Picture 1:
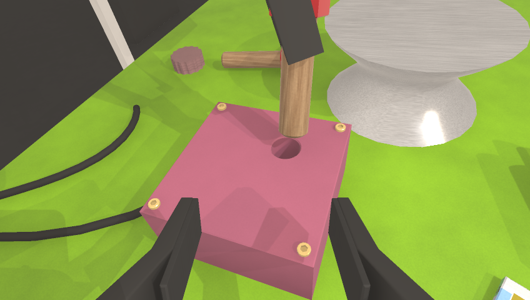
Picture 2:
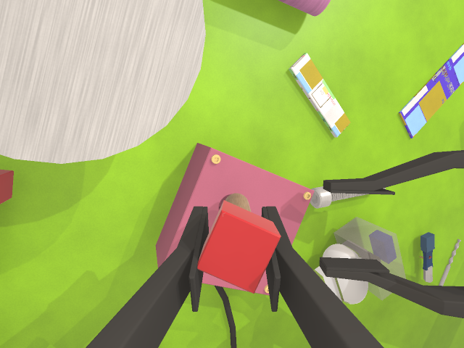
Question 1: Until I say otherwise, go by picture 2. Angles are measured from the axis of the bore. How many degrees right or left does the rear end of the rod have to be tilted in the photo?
20° right.

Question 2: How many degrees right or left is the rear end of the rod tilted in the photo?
20° left.

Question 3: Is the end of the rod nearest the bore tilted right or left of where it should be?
right

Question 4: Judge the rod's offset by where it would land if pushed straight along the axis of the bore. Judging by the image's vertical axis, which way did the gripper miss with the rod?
Up

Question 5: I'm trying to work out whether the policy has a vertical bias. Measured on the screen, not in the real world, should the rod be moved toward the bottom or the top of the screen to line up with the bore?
Bottom

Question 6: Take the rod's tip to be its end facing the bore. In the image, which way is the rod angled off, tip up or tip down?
Tip down

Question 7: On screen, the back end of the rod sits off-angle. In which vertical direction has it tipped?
Up

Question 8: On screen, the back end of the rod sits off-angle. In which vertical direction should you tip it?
Down
